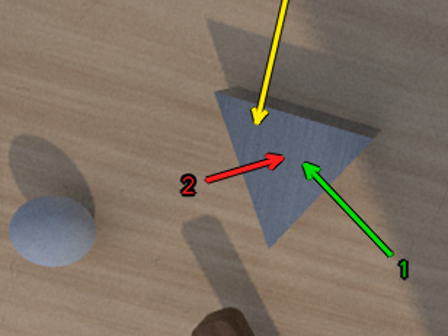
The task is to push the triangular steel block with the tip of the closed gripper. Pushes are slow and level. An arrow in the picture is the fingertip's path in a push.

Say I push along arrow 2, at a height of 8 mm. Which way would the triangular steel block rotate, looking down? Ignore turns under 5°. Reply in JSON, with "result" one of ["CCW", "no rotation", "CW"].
{"result": "no rotation"}

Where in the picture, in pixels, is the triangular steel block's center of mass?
(293, 156)

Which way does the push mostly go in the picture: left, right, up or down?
right

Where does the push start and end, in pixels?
From (207, 180) to (280, 158)
